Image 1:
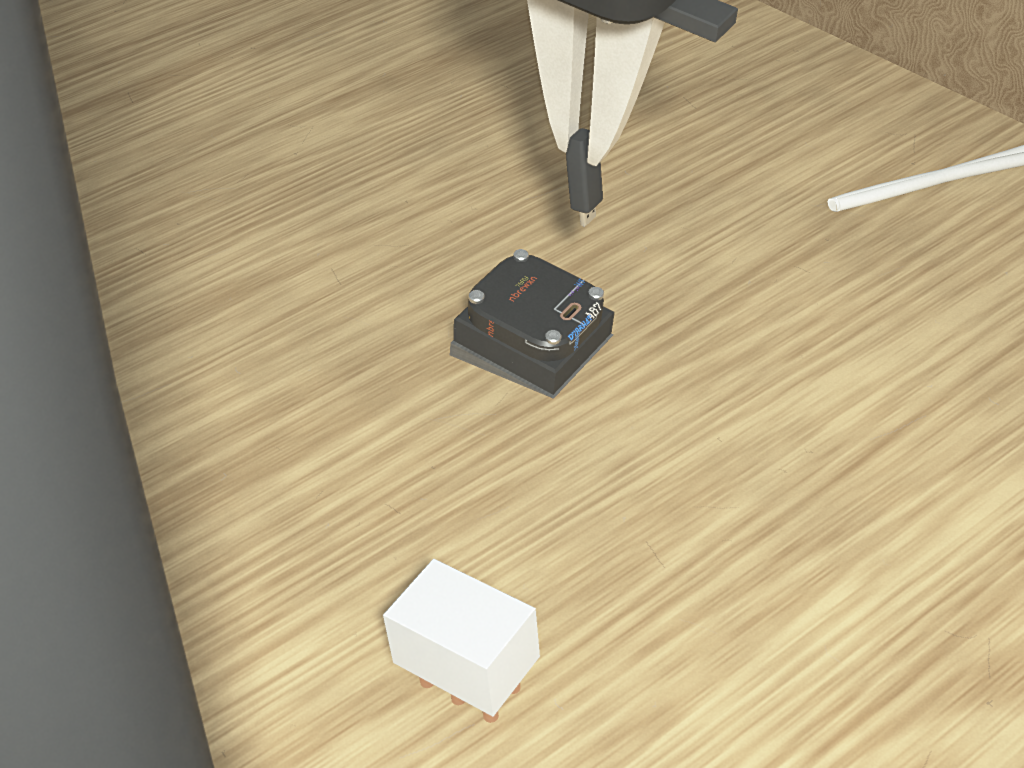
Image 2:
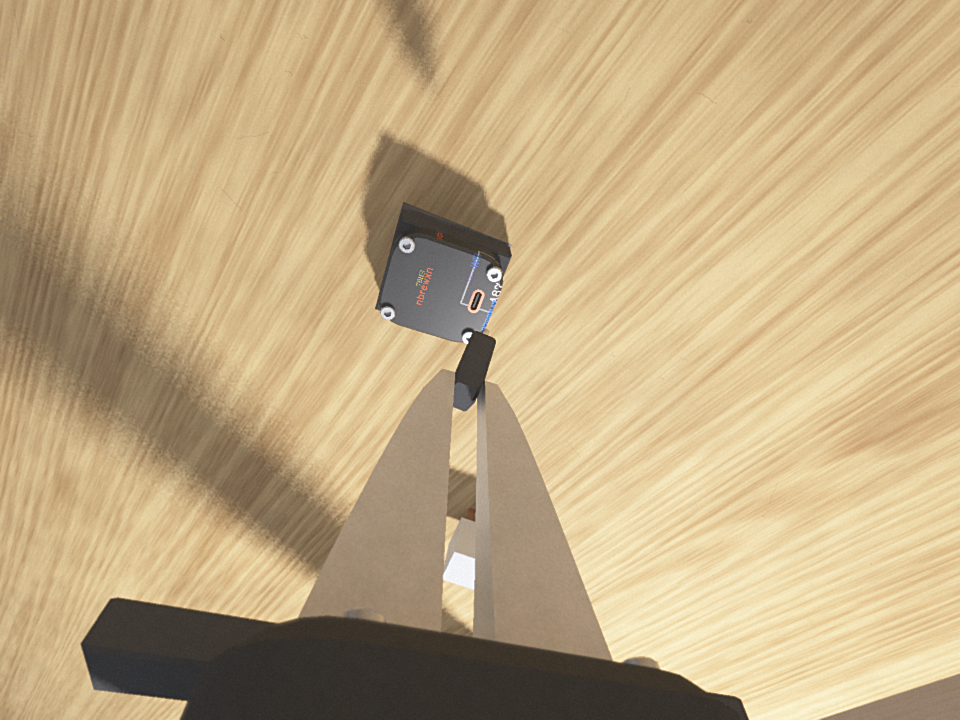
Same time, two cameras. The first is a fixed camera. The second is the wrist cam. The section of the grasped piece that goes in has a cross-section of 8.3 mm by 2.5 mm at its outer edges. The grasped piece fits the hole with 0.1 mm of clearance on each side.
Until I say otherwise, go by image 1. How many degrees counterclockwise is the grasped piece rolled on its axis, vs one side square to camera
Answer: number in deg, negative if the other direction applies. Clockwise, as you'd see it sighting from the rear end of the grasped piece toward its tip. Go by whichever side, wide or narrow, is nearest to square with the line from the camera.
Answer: -35

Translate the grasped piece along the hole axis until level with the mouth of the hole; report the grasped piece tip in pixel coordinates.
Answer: (578, 303)

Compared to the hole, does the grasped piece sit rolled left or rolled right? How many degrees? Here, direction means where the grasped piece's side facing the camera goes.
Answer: 0 degrees

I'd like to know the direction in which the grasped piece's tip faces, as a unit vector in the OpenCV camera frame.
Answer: [0.10, 0.76, 0.65]

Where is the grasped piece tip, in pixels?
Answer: (588, 220)

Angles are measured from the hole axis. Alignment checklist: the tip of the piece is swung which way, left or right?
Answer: right

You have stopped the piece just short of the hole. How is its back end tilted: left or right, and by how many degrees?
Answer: Left, 10°

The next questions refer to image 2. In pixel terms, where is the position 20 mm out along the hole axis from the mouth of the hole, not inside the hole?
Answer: (476, 324)

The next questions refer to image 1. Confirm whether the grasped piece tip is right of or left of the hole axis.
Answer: Right

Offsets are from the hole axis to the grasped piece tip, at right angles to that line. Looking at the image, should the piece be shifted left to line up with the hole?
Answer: Yes

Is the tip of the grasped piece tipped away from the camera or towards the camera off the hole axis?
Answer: Towards

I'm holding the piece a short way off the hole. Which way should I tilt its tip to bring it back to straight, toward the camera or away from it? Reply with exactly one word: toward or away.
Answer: away

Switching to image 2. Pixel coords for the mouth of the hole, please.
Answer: (476, 301)

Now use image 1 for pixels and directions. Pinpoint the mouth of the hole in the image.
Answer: (570, 311)

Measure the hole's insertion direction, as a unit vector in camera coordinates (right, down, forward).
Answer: [-0.05, 0.68, 0.73]

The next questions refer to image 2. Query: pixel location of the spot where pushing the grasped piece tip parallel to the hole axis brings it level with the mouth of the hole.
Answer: (480, 289)

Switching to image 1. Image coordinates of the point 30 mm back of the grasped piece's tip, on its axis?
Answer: (582, 147)

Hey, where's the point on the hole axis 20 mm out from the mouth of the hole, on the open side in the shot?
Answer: (575, 272)

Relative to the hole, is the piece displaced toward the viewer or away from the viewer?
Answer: Away from the viewer

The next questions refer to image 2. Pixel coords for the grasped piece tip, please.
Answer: (482, 339)

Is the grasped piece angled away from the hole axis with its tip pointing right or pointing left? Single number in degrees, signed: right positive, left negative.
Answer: 10

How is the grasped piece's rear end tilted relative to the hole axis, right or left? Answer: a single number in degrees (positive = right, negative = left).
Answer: -10
